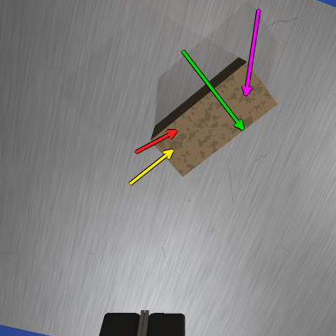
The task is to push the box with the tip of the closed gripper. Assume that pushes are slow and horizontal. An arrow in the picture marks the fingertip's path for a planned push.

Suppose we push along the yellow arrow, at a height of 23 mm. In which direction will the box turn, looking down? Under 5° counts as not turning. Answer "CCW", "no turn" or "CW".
no turn
